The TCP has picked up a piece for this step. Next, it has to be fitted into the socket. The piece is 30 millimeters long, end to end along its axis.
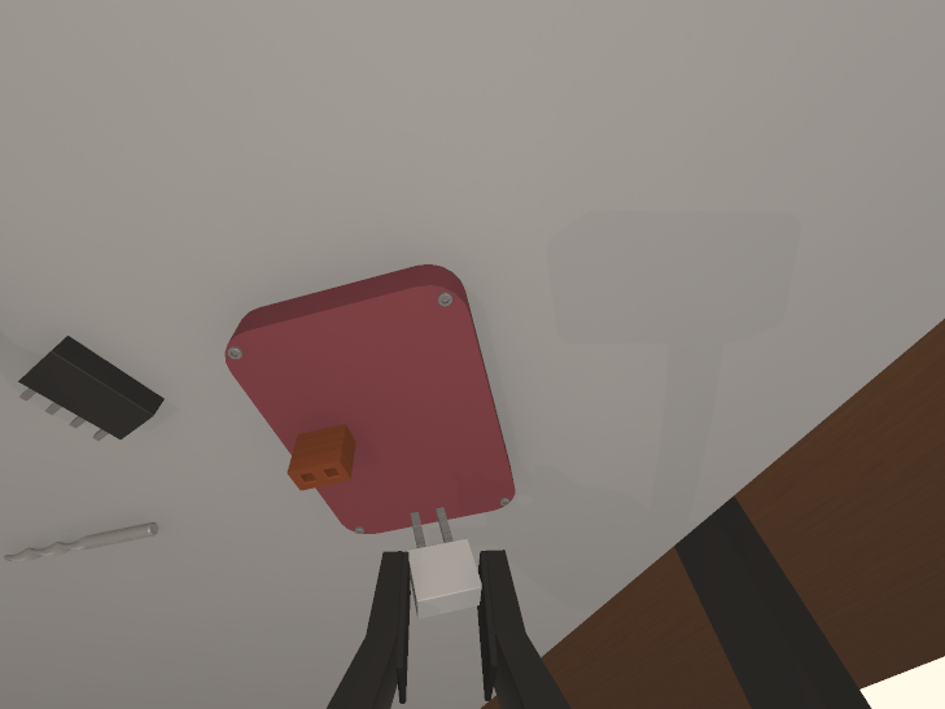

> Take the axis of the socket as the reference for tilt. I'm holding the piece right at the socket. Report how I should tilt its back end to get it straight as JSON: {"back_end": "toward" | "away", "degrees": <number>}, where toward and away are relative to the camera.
{"back_end": "away", "degrees": 5}
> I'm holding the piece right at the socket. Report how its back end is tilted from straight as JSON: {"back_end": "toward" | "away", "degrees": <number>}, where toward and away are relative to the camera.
{"back_end": "toward", "degrees": 5}
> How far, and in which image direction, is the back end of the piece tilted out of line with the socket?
10° to the right
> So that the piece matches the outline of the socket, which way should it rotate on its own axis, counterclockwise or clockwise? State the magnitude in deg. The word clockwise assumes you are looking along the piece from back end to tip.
counterclockwise, 16°
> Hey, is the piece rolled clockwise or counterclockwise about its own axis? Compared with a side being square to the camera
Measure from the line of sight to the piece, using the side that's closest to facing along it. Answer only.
clockwise
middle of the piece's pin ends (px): (427, 512)
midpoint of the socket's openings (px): (319, 476)
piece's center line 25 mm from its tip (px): (445, 586)
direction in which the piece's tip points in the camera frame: [-0.24, -0.58, 0.78]
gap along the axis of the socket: 13.4 mm
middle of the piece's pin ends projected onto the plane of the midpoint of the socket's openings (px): (426, 478)
